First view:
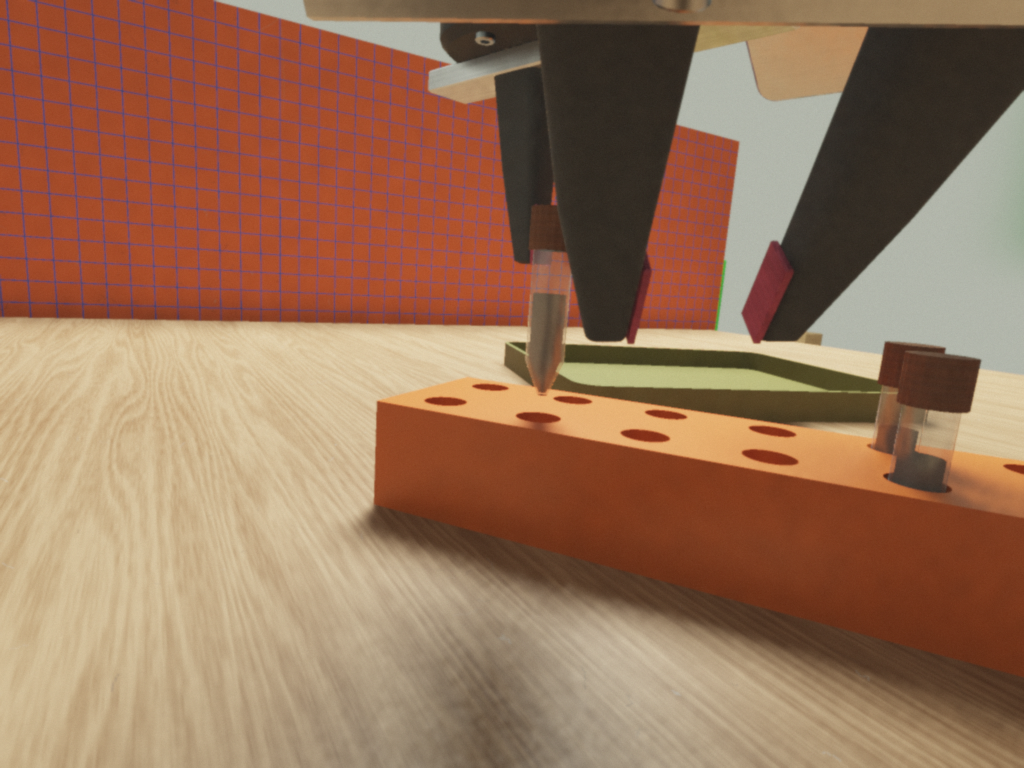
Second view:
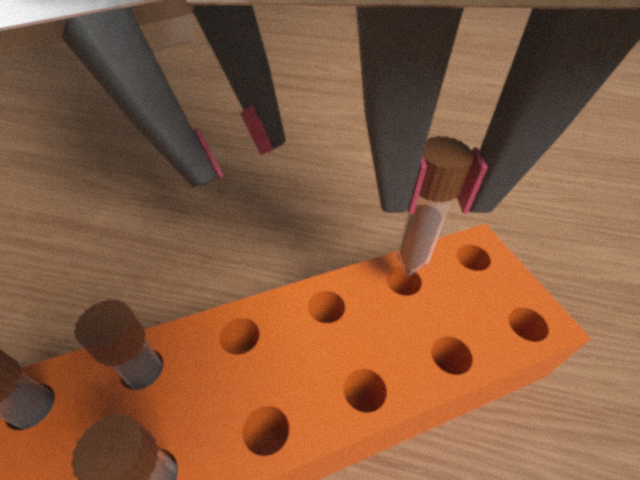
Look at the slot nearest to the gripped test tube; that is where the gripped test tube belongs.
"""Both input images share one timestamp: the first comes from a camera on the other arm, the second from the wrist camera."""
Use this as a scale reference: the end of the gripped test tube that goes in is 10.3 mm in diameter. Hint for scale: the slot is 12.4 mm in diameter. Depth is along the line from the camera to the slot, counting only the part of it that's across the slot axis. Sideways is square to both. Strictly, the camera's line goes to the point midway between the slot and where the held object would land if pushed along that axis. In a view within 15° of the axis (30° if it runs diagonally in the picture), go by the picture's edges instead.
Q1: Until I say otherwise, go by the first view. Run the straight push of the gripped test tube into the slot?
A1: Yes. It's lined up and straight, so push it straight in.
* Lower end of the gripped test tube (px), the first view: [541, 395]
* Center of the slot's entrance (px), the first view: [538, 417]
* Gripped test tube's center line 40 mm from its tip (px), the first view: [553, 243]
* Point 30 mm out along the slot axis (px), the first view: [547, 306]
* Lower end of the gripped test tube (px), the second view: [407, 272]
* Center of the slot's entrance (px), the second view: [404, 280]
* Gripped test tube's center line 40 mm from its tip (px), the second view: [437, 180]
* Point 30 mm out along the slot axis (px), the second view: [422, 221]
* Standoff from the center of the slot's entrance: 6.1 mm
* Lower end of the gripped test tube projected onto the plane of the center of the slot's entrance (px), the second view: [404, 282]
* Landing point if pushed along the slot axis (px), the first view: [540, 416]
